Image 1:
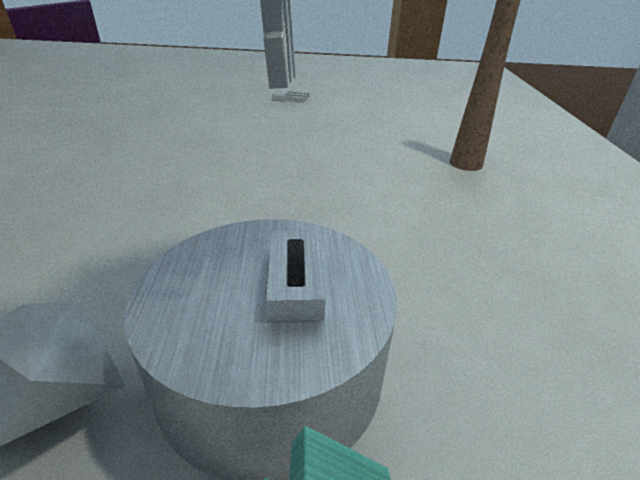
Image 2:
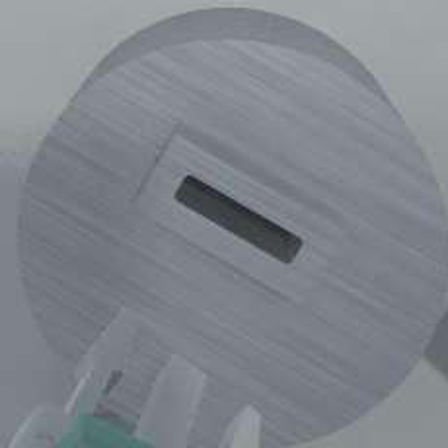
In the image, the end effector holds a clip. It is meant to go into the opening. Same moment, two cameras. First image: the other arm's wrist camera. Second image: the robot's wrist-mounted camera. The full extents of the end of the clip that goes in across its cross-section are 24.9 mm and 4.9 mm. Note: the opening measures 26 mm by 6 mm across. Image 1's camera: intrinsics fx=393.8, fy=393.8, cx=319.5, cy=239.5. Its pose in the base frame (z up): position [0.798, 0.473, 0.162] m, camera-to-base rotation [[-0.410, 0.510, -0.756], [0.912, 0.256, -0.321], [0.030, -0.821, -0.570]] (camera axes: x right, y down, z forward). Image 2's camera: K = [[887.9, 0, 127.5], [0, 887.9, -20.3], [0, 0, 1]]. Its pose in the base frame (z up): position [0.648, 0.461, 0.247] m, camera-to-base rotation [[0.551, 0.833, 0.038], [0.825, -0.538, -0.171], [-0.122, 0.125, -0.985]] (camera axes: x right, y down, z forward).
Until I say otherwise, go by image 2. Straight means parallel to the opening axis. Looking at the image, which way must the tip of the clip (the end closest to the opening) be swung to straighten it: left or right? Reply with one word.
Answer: left
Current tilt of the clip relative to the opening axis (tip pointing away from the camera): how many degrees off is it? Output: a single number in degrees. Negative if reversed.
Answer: -1
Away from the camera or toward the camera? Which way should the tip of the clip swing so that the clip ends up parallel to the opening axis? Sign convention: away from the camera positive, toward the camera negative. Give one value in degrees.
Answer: 1
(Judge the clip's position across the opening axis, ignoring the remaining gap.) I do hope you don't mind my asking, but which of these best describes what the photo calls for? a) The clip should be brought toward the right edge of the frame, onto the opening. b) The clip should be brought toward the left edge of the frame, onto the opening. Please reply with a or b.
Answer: a
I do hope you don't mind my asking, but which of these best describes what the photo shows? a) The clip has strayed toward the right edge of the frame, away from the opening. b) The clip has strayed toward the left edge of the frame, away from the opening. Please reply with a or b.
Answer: b
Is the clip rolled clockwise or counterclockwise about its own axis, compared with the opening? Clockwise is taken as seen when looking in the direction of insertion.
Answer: clockwise
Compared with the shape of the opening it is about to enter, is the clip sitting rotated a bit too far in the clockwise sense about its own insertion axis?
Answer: Yes
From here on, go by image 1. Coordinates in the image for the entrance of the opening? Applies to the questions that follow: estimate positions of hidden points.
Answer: (295, 261)
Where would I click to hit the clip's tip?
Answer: (283, 82)
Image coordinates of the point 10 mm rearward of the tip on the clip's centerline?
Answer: (280, 41)
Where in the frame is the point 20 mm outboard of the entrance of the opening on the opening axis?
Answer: (295, 209)
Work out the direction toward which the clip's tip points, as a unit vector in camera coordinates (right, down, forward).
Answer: [0.05, 0.88, 0.47]
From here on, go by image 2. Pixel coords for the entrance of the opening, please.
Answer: (238, 219)
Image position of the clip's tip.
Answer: (182, 374)
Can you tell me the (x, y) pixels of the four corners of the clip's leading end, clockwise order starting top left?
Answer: (124, 308), (262, 416), (241, 441), (104, 334)
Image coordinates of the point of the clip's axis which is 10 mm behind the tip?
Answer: (166, 419)
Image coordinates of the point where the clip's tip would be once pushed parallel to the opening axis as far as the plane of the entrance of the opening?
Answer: (199, 214)
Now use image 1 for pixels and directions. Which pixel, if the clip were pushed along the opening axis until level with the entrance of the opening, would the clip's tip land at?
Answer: (287, 249)
